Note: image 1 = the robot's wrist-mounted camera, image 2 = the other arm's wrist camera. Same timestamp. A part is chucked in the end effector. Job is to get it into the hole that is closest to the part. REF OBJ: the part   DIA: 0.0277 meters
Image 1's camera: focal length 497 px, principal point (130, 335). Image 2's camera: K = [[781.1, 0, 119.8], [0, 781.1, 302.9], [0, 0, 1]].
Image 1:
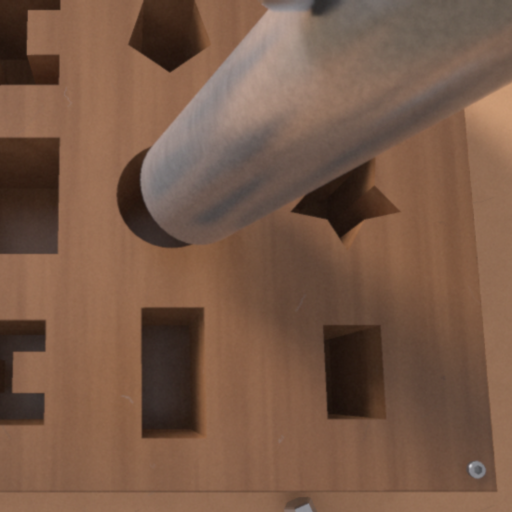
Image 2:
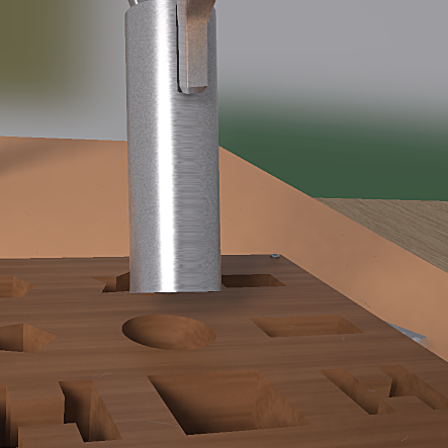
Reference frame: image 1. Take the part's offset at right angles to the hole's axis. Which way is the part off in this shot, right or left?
It's off to the right.

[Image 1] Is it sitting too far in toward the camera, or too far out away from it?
Too far in toward the camera

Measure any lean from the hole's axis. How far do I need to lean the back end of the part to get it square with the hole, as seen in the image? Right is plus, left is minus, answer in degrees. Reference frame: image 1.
-20°

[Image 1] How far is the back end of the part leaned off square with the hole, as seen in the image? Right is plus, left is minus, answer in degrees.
20°
